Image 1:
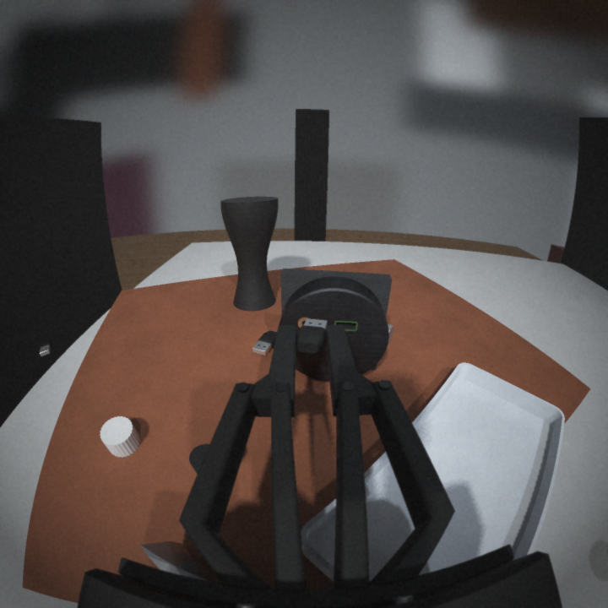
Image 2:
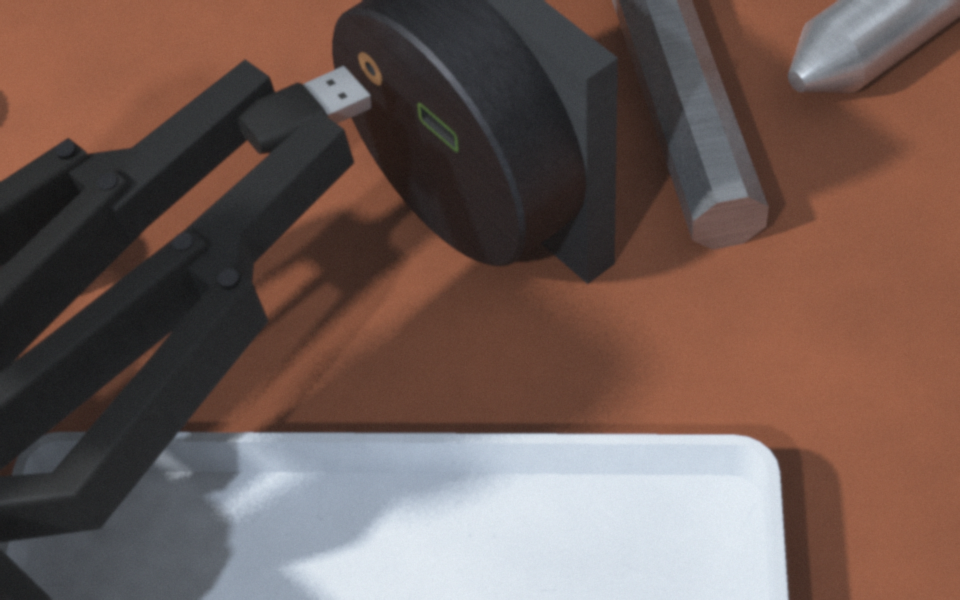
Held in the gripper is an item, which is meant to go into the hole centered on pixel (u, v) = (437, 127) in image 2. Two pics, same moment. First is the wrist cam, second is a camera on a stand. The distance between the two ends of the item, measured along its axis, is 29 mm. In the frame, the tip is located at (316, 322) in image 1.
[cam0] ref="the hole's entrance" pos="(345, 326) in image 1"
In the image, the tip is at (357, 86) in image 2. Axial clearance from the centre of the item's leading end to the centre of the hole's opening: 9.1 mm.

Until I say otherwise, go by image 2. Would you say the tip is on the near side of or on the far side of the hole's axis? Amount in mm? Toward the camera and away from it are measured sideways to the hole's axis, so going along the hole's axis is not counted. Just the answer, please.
far side, 5.5 mm
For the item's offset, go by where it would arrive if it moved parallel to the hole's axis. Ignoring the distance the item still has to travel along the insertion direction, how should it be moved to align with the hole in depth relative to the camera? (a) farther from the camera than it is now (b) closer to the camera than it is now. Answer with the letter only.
b
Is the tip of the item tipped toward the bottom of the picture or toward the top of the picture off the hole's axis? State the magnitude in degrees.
down, 8°
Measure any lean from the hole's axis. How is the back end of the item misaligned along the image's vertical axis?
Tilted up
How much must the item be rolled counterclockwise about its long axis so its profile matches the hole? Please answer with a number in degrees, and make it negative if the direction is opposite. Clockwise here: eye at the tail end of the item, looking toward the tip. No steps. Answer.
-1
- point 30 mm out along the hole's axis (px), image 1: (347, 355)
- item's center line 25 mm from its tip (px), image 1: (308, 343)
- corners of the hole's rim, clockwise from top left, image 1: (336, 321), (356, 323), (355, 330), (335, 328)
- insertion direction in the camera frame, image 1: [0.09, -0.45, 0.89]
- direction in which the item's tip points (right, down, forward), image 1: [0.20, -0.36, 0.91]
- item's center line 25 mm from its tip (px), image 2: (265, 128)
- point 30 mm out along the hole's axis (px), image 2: (338, 195)
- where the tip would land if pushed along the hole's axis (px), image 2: (387, 67)
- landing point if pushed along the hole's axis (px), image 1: (317, 315)
